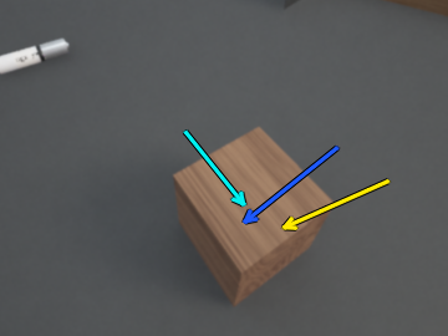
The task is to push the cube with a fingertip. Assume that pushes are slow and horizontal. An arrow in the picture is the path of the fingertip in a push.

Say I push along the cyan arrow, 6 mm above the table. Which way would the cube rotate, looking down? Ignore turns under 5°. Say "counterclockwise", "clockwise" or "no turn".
clockwise
